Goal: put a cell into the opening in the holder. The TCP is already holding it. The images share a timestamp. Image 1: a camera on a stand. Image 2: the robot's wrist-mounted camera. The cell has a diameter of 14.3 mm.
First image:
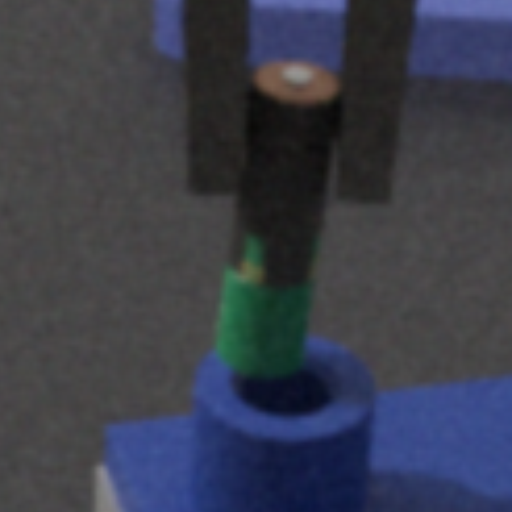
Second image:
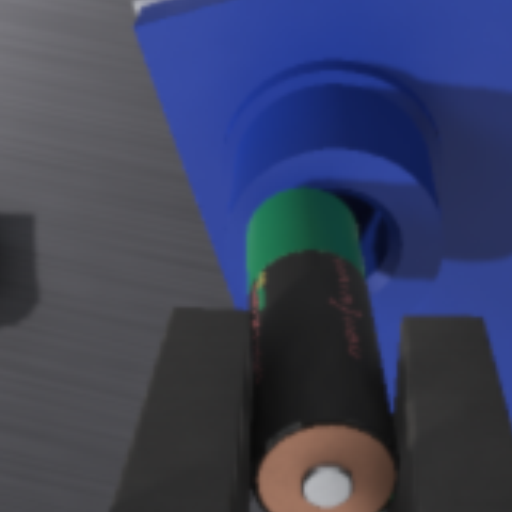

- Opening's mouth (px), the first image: [285, 384]
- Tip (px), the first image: [260, 354]
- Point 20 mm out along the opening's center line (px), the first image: [293, 281]
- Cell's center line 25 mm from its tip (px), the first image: [278, 221]
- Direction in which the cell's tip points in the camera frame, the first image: [-0.12, 0.86, 0.50]
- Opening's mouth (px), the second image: [334, 248]
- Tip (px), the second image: [301, 236]
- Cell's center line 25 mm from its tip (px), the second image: [312, 340]
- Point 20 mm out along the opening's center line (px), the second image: [336, 333]
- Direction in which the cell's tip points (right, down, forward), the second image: [0.02, -0.35, 0.94]
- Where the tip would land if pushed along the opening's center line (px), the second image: [302, 224]
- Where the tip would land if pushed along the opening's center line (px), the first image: [259, 370]

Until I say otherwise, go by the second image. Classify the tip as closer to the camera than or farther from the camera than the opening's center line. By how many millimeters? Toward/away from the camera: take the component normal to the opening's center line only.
4 mm closer

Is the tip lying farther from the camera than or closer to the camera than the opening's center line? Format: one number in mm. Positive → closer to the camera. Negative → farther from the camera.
4

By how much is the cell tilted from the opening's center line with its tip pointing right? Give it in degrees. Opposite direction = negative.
-3

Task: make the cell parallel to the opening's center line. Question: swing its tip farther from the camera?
No

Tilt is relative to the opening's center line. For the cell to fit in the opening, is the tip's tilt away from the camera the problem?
Yes
